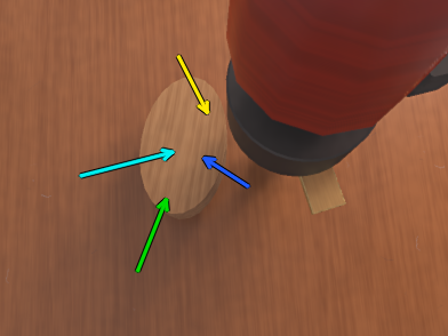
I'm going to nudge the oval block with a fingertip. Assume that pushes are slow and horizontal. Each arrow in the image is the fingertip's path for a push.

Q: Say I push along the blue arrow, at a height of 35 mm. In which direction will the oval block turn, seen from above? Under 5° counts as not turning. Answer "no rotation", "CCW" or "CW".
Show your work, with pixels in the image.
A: The push goes from (247, 186) to (204, 158).
In the image, it goes mostly left.
The center of mass is at (186, 149). Projected to the push's height, it's at (184, 145).
The push's line passes through the center of mass.
Pushing left, through the center of mass, slides it with almost no turn.
Answer: no rotation
